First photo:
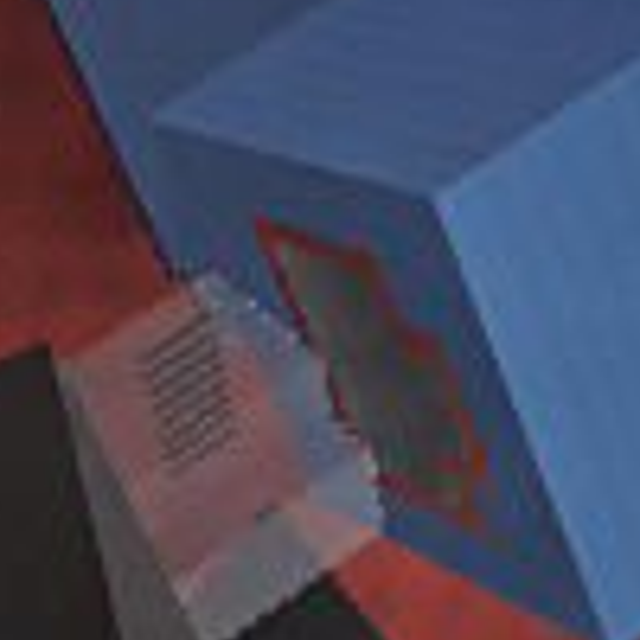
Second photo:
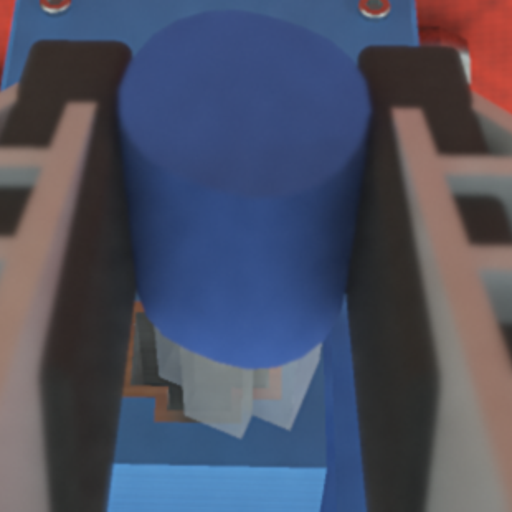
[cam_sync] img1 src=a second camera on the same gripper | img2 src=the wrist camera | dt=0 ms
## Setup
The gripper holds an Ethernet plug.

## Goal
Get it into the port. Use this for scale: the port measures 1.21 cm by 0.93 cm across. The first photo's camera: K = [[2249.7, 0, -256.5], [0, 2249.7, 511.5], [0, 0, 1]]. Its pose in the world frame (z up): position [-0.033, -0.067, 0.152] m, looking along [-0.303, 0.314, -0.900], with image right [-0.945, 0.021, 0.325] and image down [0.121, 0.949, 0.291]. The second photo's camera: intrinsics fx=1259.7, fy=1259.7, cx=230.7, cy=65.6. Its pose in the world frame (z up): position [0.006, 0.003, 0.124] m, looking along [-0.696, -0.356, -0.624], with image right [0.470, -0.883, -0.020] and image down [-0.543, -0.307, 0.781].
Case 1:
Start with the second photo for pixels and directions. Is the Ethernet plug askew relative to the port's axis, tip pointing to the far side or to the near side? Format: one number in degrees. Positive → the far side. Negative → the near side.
0
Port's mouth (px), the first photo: (367, 373)
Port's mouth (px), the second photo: (201, 349)
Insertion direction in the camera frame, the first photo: [0.83, -0.55, 0.12]
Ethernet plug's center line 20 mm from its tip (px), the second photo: (241, 246)
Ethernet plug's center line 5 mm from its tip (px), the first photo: (184, 480)
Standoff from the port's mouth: 5.8 mm

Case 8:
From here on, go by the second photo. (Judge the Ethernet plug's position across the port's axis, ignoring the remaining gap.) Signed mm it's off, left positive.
-3.3 mm

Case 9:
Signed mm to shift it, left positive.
3.3 mm
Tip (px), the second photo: (239, 369)
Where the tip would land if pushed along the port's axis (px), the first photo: (403, 330)

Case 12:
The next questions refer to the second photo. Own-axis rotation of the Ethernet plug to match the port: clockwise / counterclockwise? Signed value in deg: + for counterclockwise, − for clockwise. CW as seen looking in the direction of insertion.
+22

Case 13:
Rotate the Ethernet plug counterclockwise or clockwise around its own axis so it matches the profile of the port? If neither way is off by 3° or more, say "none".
Counterclockwise
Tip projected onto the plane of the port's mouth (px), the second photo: (239, 399)
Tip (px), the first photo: (286, 410)
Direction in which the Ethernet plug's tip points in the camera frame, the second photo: [0.00, 0.62, 0.78]

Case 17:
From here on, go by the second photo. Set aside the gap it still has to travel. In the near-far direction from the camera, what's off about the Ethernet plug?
It's too near the camera.

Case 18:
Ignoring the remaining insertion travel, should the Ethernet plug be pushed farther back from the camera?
Yes.
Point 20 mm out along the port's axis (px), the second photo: (197, 232)
